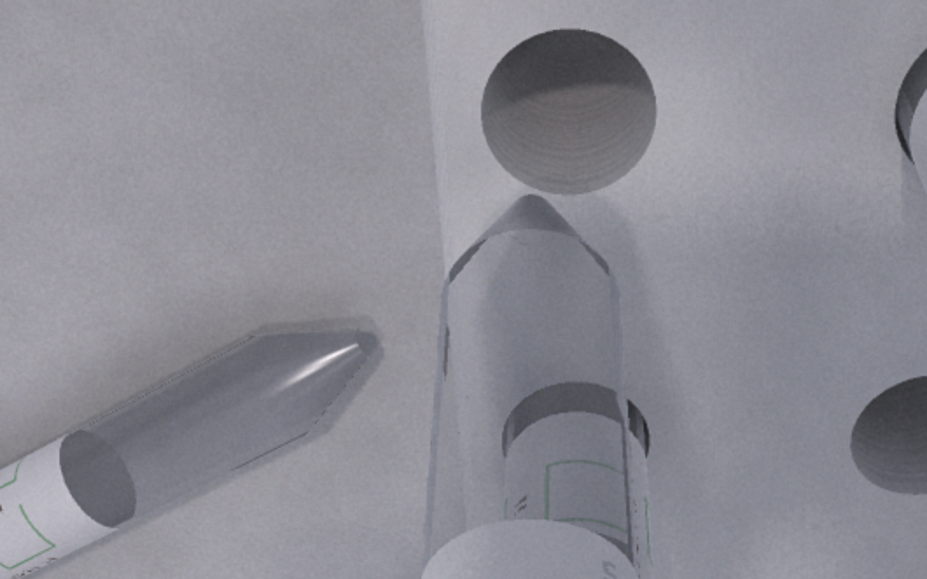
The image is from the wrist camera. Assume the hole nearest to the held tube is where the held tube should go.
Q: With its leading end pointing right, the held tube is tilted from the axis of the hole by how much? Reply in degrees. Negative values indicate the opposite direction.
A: -1

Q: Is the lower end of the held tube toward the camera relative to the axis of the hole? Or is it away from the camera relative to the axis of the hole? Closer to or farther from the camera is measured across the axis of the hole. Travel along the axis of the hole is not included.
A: away

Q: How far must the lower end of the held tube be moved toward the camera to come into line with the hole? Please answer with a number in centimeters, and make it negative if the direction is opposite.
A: +0.75

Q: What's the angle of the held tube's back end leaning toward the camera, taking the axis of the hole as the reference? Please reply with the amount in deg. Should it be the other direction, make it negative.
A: -6

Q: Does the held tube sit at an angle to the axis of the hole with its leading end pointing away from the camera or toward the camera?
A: toward
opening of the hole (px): (568, 115)
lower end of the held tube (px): (531, 212)
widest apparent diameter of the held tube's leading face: 41 px
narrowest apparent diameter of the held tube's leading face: 35 px
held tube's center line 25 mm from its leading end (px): (530, 347)
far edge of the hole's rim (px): (566, 194)
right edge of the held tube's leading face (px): (552, 212)
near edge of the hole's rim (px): (571, 28)
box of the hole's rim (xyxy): [481, 29, 656, 194]
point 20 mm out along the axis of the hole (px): (568, 194)
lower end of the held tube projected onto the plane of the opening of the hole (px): (532, 171)
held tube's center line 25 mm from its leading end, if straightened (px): (526, 328)
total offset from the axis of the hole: 0.85 cm
